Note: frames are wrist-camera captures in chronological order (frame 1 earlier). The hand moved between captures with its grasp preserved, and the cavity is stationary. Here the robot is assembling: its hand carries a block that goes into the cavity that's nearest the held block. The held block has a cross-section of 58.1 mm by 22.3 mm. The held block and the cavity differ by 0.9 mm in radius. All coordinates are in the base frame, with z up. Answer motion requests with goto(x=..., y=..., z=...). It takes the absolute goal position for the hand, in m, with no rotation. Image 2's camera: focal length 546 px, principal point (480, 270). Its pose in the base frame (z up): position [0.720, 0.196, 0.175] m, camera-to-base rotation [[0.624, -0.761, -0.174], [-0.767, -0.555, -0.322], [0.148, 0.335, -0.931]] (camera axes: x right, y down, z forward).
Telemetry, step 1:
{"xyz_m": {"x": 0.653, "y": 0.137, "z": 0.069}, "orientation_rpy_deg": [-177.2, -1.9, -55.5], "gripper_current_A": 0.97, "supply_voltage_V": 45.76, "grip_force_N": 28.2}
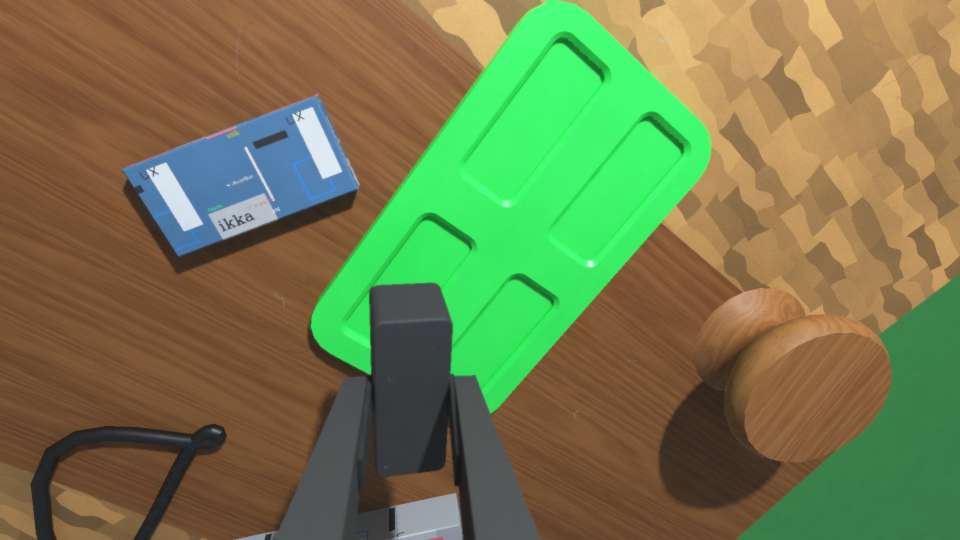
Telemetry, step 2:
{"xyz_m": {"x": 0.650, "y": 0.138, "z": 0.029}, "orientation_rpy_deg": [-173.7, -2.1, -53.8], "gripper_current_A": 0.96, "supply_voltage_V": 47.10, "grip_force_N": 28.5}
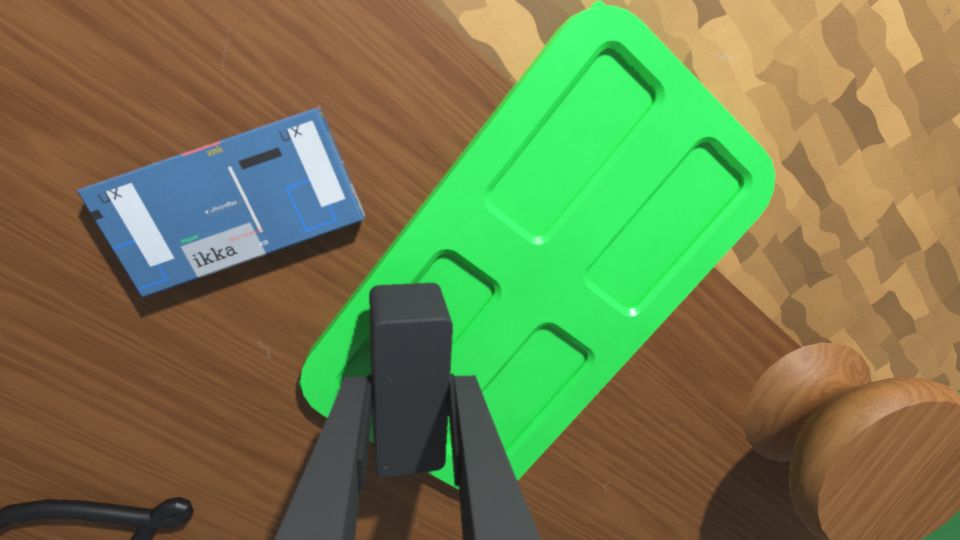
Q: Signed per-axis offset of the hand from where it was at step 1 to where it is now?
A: {"x": -0.003, "y": 0.001, "z": -0.040}
